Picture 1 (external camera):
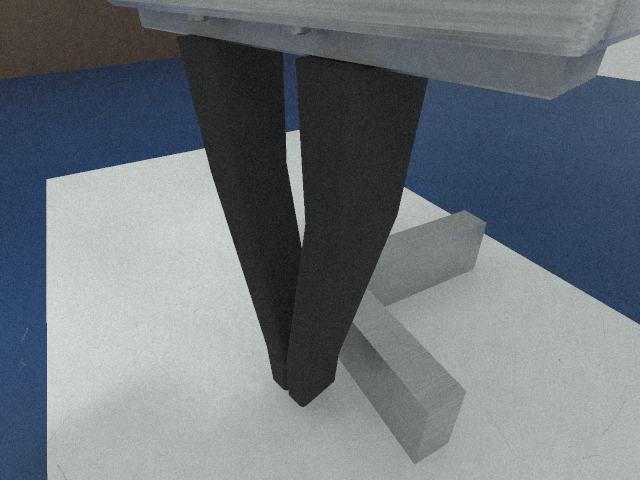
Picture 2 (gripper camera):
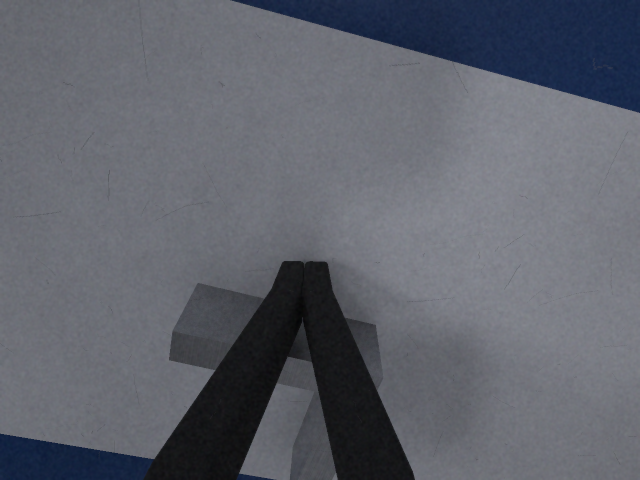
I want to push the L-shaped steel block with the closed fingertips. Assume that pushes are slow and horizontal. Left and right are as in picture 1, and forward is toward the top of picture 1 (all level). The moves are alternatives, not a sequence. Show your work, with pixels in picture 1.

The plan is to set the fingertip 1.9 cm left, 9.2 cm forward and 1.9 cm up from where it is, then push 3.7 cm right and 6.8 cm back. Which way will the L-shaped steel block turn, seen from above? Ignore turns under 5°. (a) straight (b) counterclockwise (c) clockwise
Center of mass: [392, 297]
Path: [275, 222] to [345, 303]
Looking along the push, its line passes 2.8 cm right of the center of mass.
Pushing on the right turns it counterclockwise.
Answer: b

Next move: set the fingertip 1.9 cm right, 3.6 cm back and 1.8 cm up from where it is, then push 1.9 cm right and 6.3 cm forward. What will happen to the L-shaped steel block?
Center of mass: [392, 297]
Path: [360, 442] to [391, 298]
The line of the push goes through the center of mass.
The fingertip meets that side 45° from head-on, so it slides along it, and the force ends up right of the center of mass.
That turns it counterclockwise.
Answer: It slides, and turns counterclockwise by about 15° (seen from above).

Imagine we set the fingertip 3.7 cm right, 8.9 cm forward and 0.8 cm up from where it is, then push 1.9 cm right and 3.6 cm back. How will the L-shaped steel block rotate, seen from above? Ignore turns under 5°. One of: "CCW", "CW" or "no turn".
Center of mass: [392, 297]
Path: [372, 238] to [418, 278]
Looking along the push, its line passes 2.0 cm left of the center of mass.
Pushing on the left turns it clockwise.
Answer: CW

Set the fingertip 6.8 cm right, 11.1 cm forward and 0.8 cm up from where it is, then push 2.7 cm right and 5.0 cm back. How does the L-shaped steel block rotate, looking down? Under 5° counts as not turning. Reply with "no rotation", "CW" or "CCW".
Center of mass: [392, 297]
Path: [416, 219] to [486, 268]
Looking along the push, its line passes 5.8 cm left of the center of mass.
Pushing on the left turns it clockwise.
Answer: CW

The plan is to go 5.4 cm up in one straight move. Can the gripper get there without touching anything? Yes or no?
Path of the gripper's tip: [303, 378] to [298, 276]
Height above the table: 0.8 cm to 6.2 cm
Nothing is in the way.
Answer: Yes

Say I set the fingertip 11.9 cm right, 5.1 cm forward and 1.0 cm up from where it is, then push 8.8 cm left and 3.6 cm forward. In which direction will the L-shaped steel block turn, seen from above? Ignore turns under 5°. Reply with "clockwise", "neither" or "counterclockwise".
Center of mass: [392, 297]
Path: [542, 277] to [361, 238]
Looking along the push, its line passes 4.0 cm right of the center of mass.
Pushing on the right turns it counterclockwise.
Answer: counterclockwise
